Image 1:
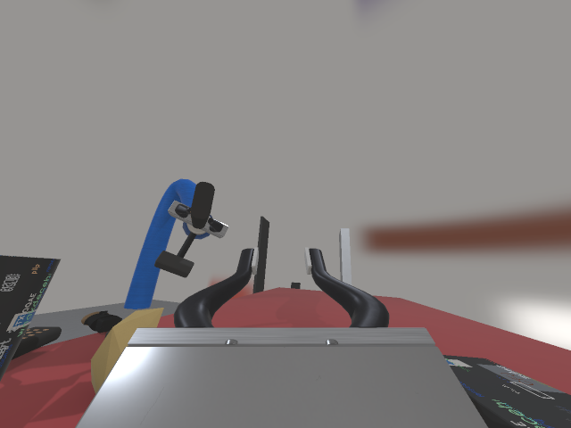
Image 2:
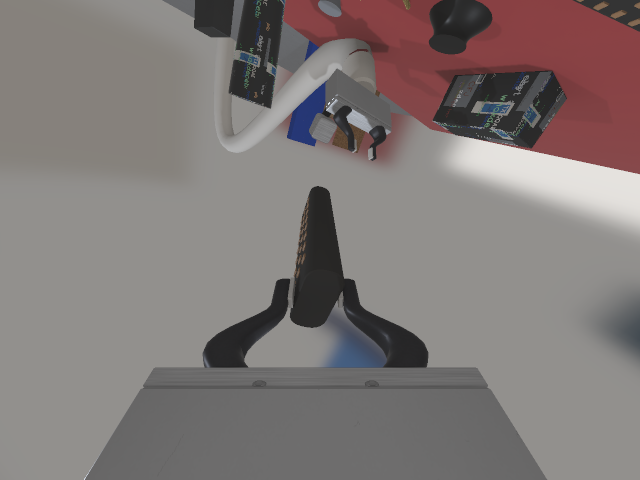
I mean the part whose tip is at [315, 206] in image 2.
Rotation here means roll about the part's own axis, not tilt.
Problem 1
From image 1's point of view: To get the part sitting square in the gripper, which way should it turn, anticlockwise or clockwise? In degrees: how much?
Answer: 18° clockwise
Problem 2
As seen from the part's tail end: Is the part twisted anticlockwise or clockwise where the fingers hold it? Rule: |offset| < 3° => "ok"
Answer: Clockwise
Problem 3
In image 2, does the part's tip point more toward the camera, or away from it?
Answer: Away
